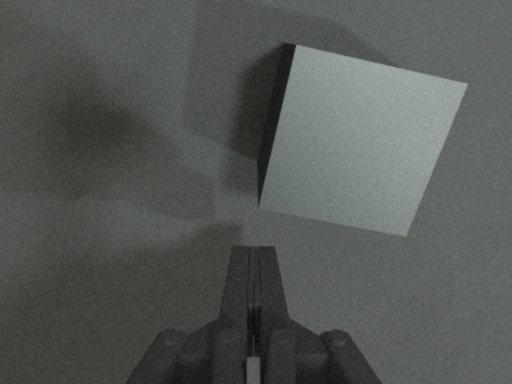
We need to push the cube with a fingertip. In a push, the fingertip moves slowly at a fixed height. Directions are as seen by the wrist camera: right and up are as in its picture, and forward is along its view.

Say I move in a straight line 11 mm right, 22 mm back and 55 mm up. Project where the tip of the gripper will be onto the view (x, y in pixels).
(285, 121)

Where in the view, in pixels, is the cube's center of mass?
(339, 131)

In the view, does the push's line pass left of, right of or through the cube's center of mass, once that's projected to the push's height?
Left of it

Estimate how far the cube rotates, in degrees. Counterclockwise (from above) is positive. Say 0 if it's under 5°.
-44

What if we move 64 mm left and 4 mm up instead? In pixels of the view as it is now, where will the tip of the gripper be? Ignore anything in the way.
(92, 258)

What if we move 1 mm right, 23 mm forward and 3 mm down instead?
(255, 264)

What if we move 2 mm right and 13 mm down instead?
(258, 302)

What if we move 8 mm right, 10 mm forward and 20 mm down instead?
(272, 312)
